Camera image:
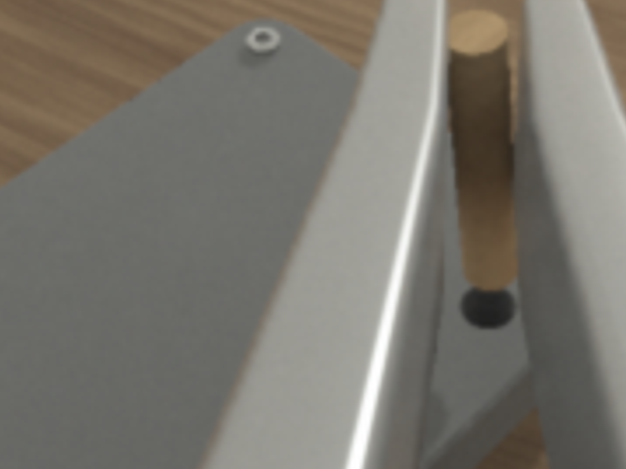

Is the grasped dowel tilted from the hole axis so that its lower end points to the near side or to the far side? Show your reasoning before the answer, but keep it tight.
If it were straight, the grasped dowel would be seen about 35° from end-on
It's seen about 39° from end-on
Its top leans 39 - 35 = 4° to the far side, so its lower end points to the near side
=> Near side

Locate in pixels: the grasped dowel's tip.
[490, 268]

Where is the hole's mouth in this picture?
[488, 306]

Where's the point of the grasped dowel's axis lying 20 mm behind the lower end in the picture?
[482, 143]

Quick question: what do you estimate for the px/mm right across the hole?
9.0

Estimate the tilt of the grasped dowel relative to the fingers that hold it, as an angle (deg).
76

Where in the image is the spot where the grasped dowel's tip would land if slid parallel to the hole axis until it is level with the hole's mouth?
[488, 306]

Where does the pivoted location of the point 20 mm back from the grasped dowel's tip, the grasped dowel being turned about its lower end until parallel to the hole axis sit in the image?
[498, 153]
